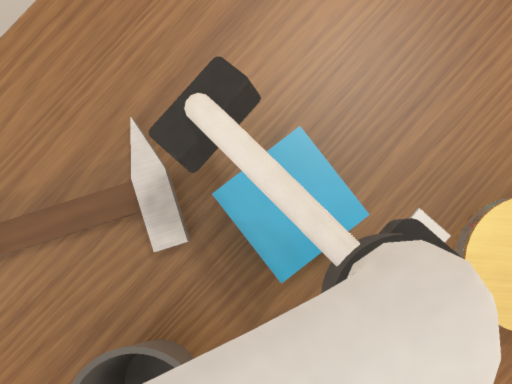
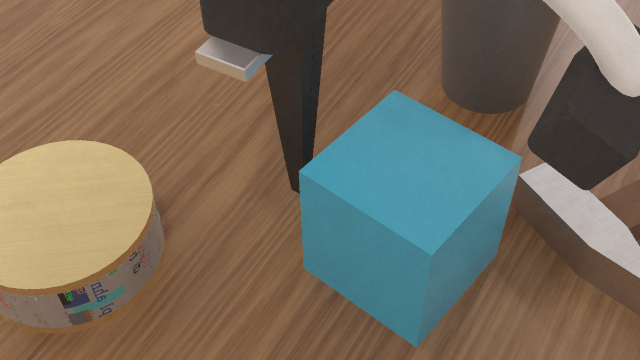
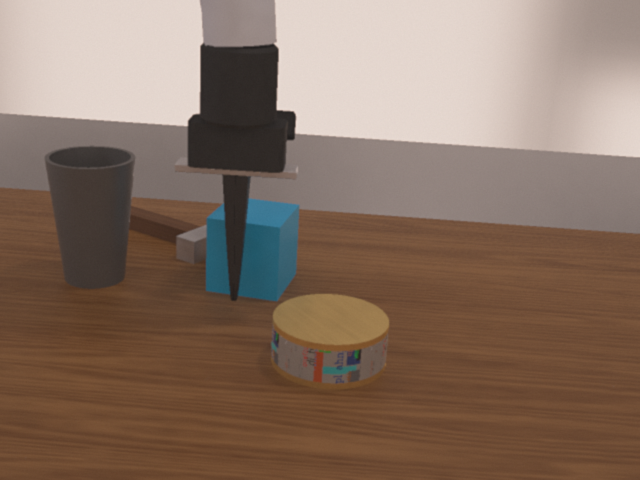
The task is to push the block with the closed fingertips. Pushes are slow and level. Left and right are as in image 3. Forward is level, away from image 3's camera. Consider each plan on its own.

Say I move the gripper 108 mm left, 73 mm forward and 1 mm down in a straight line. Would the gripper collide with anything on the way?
Yes

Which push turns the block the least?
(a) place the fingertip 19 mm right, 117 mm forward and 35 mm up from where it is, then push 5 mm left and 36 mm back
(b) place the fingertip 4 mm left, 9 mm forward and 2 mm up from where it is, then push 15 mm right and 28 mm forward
(a)

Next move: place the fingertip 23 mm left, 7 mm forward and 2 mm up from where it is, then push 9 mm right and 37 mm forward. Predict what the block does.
It slides, and turns clockwise by about 15° (seen from above).
